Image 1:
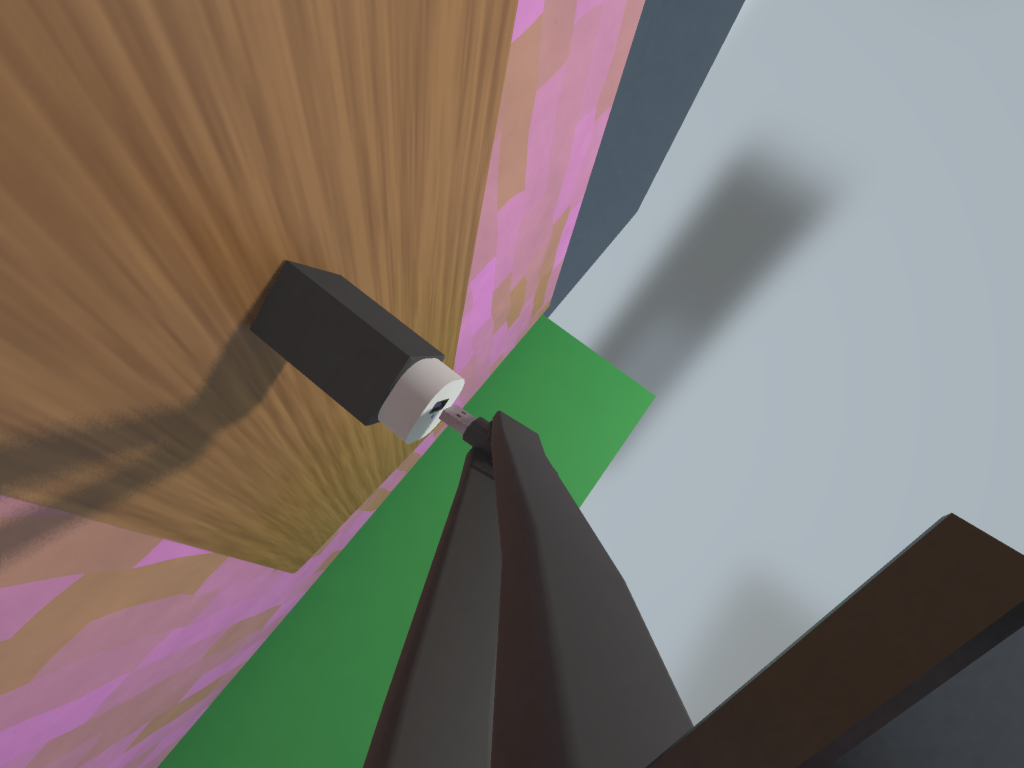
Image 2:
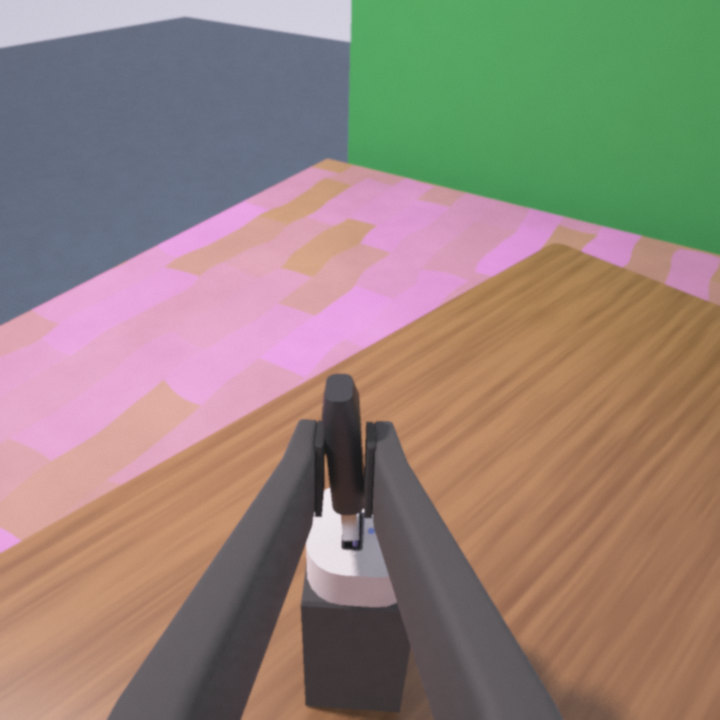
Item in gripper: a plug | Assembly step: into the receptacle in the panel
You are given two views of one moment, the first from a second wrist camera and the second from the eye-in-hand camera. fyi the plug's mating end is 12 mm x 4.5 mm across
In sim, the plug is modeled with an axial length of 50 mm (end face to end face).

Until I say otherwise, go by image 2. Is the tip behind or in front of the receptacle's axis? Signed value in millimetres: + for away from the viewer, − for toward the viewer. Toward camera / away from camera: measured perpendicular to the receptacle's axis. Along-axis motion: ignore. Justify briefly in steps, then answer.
Image 2: tip at x=351, y=523, receptacle at x=353, y=530
Image 1: tip at x=447, y=411, receptacle at x=439, y=406
Let g be the gap along the axis, d the offset away from image 2's camera, and s the offset to the right in image 2
s ≈ -0.6 mm
In image 2 it looks 1.9 mm out along the axis: 0.6 g + 0.8 d = 1.9
In image 1 it looks 3.7 mm out along the axis: 0.97 g + 0.22 d + 0.09 s = 3.7
Solving: g = 4.0 mm, d = -0.6 mm
So: -0.6

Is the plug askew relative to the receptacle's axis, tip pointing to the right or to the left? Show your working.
Tip at x=351, y=523
50 mm back along its center line: x=339, y=388
If it were straight, that would be at x=356, y=388
The difference has a component of 17.1 px to the left
At about 4.26 px/mm, that's 17.1 / 4.26 = 4.0 mm
Its tail end leans asin(4.0 / 50) = 5° that way, so its tip points to the right
So: right

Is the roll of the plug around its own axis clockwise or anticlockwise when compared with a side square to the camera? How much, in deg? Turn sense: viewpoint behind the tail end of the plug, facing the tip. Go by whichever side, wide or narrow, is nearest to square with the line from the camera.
5° clockwise

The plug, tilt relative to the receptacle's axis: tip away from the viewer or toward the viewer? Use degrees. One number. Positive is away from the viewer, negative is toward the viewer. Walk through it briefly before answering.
If it were straight, the plug would be seen about 38° from end-on
It's seen about 38° from end-on
Its tail end leans 38 - 38 = 0°
So: 0
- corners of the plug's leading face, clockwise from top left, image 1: x=443, y=409, x=455, y=403, x=450, y=412, x=438, y=418
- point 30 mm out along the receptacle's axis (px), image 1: x=497, y=451
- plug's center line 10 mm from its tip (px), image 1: x=467, y=424
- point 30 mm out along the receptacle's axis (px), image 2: x=356, y=458
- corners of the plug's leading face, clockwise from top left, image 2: x=343, y=506, x=359, y=506, x=359, y=540, x=342, y=541
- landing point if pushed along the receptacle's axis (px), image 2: x=350, y=531
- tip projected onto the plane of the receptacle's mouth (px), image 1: x=439, y=405
